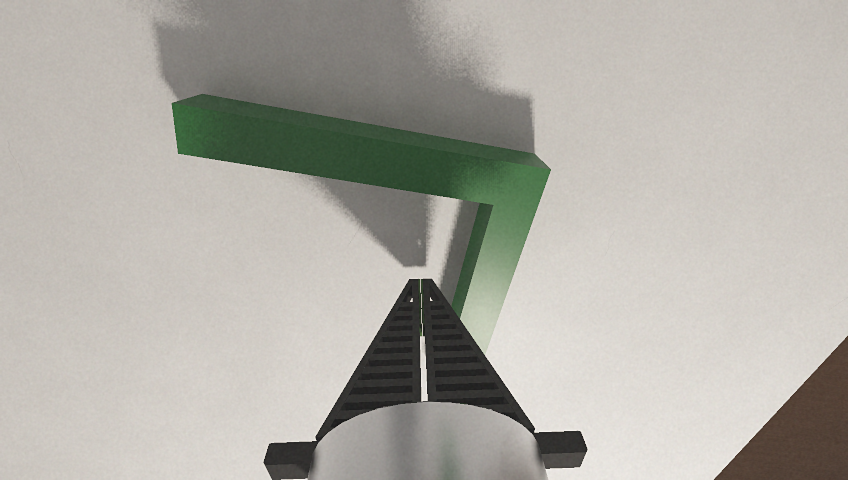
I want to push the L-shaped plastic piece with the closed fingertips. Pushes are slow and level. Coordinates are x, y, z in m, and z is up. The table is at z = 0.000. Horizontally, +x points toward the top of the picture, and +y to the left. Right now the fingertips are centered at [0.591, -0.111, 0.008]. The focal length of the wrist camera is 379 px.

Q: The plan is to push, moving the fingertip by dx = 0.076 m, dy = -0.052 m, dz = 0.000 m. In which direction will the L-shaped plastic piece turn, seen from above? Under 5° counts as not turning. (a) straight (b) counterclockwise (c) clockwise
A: b
